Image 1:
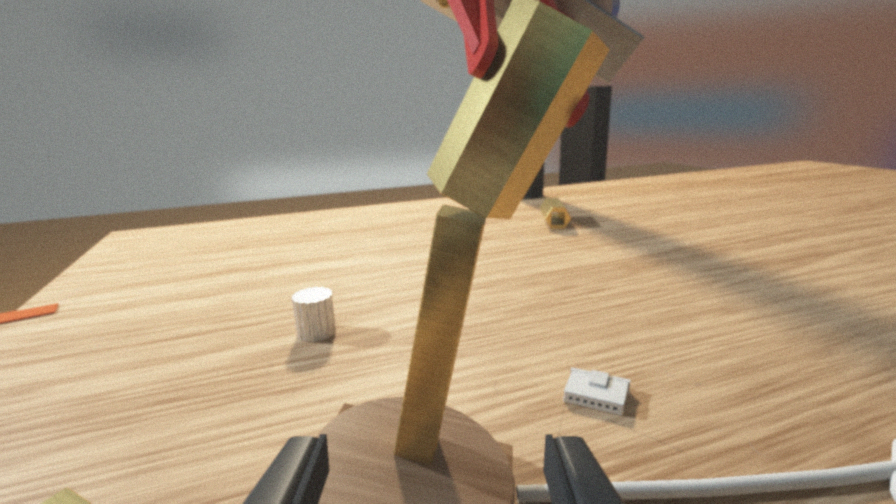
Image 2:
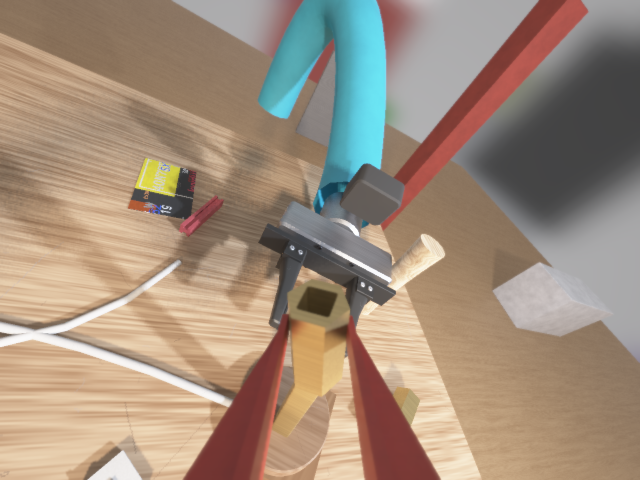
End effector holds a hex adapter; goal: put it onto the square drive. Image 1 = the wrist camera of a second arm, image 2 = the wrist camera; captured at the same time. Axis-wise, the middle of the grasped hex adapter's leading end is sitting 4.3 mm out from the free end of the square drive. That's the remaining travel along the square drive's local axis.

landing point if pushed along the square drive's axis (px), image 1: (465, 212)
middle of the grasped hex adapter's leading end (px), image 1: (468, 197)

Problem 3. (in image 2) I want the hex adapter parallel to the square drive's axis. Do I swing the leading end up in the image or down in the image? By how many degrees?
5 degrees up

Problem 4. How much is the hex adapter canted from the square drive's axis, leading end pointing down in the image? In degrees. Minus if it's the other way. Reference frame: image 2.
5
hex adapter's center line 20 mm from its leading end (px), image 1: (504, 129)
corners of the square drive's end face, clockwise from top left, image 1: (443, 203), (487, 213), (484, 225), (435, 214)
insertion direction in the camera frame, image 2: [-0.29, 0.75, 0.60]
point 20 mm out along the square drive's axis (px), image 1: (477, 138)
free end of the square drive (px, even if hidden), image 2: (315, 370)
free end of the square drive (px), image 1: (462, 213)
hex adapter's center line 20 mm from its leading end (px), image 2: (316, 344)
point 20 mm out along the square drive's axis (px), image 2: (328, 350)

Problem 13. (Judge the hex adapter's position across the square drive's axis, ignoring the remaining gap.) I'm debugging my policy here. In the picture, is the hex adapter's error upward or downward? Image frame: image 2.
Downward
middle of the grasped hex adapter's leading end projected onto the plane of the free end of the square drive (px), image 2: (313, 374)
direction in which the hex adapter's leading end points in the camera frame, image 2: [-0.02, 0.84, 0.55]

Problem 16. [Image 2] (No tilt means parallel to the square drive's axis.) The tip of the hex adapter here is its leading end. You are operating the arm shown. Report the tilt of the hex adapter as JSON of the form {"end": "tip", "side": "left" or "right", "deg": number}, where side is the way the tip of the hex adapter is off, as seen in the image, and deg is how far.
{"end": "tip", "side": "right", "deg": 16}

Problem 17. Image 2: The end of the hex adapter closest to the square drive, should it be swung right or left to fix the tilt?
It should be swung left.
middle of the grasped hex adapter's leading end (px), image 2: (316, 370)
